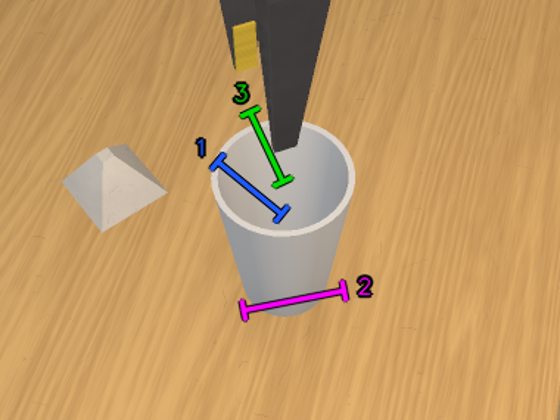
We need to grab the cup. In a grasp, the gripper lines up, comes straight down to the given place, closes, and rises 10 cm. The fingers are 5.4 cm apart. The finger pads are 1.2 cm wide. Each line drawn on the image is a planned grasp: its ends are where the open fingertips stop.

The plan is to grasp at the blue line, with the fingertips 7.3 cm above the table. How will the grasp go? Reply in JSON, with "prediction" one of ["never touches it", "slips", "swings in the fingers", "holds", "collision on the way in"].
{"prediction": "holds"}
